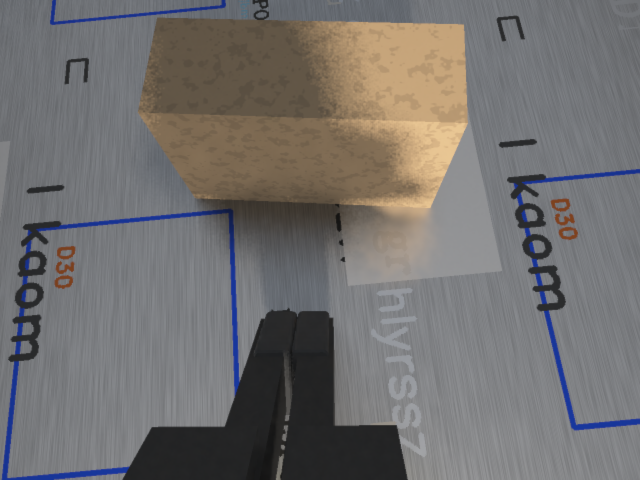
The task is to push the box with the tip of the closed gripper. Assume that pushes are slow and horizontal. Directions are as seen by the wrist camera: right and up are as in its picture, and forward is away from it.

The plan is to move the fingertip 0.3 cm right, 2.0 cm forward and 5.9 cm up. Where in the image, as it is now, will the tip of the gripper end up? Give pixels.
(311, 149)

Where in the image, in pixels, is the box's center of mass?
(309, 124)

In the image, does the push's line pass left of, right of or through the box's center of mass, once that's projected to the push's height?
Through it

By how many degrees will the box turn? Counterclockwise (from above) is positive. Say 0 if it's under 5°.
0

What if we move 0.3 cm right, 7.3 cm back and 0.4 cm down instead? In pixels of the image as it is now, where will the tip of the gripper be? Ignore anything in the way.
(297, 466)

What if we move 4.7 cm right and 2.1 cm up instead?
(457, 267)

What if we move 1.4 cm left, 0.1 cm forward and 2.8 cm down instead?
(251, 433)
